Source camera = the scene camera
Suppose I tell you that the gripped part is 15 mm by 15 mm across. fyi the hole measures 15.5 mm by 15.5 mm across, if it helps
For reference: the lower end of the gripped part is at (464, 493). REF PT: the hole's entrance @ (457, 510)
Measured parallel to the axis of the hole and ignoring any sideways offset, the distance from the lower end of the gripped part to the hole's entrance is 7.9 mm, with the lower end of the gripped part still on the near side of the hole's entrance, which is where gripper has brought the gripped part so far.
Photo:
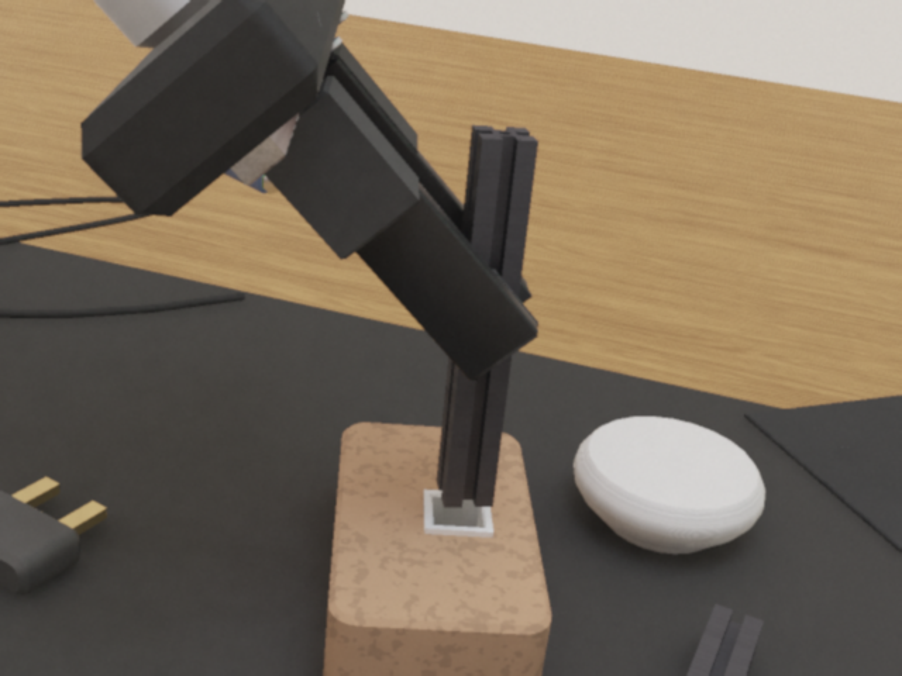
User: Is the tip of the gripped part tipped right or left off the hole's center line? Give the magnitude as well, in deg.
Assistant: right, 1°

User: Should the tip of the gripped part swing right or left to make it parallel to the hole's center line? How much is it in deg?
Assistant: left, 1°

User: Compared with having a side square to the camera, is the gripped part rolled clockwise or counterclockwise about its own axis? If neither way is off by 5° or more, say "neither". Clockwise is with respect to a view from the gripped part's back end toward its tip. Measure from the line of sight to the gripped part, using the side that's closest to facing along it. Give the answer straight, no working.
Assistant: counterclockwise

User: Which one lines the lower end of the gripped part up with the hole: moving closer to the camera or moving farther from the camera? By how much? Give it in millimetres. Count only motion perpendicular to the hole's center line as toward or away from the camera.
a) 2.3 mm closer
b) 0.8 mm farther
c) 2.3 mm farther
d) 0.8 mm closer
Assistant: c

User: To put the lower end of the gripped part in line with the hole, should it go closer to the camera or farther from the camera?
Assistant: farther

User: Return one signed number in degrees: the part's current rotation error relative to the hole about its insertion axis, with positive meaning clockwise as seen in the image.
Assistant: -7

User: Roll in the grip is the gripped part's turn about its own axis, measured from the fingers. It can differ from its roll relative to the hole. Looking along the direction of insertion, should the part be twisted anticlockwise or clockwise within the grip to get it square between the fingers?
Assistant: clockwise

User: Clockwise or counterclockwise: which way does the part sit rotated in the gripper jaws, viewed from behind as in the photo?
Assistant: Counterclockwise

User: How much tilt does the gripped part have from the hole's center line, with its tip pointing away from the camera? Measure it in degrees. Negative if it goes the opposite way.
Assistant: -3

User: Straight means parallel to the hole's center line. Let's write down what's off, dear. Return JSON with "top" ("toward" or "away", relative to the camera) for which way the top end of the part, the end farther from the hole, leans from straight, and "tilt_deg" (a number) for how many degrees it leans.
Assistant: {"top": "away", "tilt_deg": 3}
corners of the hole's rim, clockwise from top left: (432, 494), (480, 497), (484, 526), (433, 523)
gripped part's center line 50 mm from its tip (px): (480, 344)
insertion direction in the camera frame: [-0.10, 0.89, 0.44]
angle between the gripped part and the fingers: 43°
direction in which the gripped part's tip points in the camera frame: [-0.09, 0.91, 0.40]
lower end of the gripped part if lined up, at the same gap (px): (460, 489)
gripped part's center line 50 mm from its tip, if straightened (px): (482, 348)
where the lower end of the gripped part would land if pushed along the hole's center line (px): (461, 515)
